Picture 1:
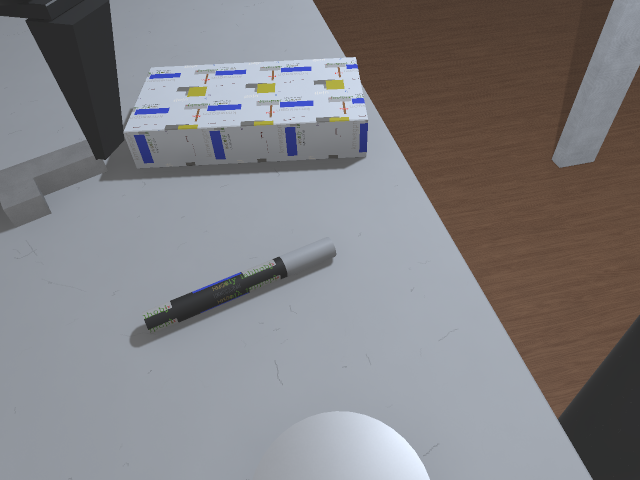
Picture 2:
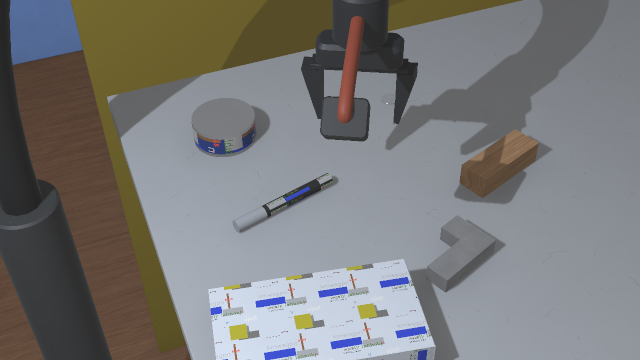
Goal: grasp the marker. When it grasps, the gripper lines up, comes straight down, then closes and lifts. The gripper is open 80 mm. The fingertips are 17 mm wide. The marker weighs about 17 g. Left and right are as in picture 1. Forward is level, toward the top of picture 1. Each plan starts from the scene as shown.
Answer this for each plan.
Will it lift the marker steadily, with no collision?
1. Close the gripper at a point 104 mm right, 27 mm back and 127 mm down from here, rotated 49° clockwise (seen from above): Yes.
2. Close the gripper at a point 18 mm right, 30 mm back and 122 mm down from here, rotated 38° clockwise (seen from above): No.
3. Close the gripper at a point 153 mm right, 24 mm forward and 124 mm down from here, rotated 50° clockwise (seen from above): Yes.
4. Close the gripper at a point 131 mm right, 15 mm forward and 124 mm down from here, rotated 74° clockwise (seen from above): Yes.
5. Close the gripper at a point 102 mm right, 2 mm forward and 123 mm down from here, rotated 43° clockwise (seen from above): Yes.
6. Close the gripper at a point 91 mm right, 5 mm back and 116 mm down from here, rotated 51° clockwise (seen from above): No.
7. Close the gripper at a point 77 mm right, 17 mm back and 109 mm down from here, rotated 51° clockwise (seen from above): No.
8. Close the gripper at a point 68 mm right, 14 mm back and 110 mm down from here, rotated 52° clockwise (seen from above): No.
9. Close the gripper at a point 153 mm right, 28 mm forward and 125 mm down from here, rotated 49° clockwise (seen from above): Yes.
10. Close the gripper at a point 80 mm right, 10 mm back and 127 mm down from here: Yes.
